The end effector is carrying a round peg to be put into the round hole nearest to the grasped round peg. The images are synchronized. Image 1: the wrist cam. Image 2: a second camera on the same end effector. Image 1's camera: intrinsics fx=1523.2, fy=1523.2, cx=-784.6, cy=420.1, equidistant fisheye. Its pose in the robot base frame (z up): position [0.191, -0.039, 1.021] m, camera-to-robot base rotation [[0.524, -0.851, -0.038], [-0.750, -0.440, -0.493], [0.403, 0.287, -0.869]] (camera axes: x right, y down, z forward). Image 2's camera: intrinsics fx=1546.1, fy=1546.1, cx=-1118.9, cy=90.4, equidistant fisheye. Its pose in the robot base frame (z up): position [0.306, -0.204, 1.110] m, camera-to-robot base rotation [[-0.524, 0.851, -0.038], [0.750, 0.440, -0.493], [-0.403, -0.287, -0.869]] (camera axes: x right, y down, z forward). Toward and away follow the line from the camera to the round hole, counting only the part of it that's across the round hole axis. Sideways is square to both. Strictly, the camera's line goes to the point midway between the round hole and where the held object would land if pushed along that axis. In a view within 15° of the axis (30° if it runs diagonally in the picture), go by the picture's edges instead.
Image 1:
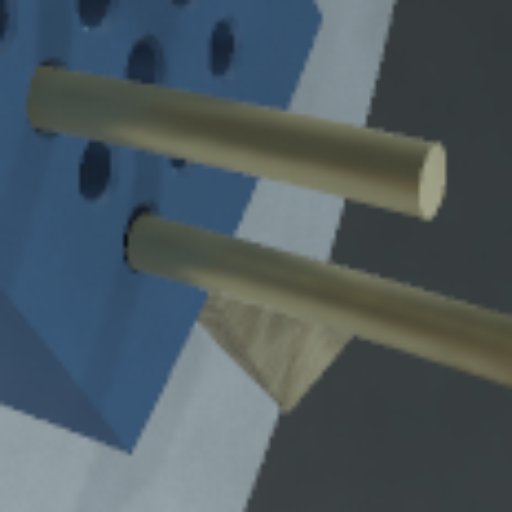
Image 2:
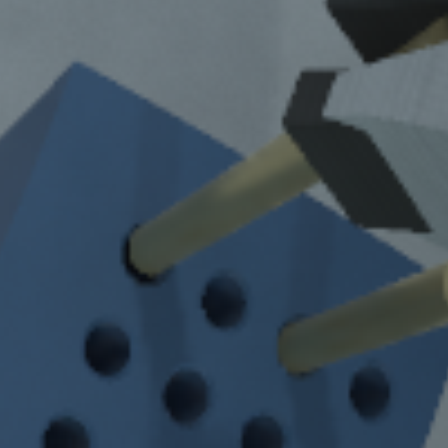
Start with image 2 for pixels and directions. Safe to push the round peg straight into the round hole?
Yes. It's lined up and straight, so guide it straight in.

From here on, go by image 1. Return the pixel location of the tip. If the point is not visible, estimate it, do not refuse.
(141, 242)

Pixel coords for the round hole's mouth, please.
(142, 236)

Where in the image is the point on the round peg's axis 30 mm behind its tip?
(418, 322)

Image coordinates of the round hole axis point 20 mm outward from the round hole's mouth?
(321, 286)

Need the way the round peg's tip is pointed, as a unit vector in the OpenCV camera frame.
[-0.40, -0.29, 0.87]

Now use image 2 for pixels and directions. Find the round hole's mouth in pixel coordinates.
(147, 254)

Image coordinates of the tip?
(150, 249)

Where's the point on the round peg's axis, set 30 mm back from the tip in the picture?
(260, 182)

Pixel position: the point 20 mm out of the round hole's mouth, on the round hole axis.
(217, 213)

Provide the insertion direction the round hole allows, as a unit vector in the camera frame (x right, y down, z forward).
[0.40, 0.29, 0.87]

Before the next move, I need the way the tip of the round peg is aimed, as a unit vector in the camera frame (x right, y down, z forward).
[0.40, 0.29, 0.87]

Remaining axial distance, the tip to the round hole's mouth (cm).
0.0 cm

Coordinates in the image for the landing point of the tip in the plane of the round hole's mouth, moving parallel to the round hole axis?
(149, 250)

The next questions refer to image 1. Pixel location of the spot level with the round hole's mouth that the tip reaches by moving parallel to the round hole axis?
(140, 241)
